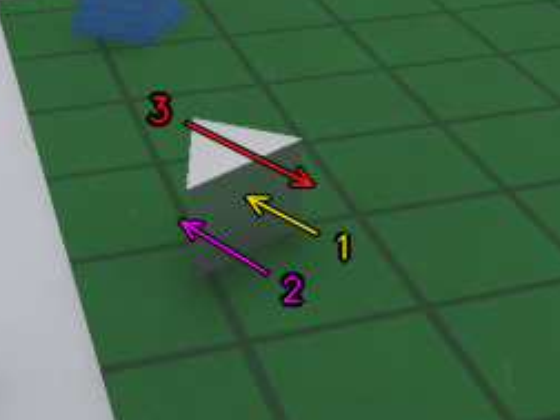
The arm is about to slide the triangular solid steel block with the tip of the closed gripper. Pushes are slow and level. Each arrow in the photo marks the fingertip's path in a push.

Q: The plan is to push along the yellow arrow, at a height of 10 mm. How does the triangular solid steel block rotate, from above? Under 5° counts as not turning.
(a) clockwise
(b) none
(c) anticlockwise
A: c
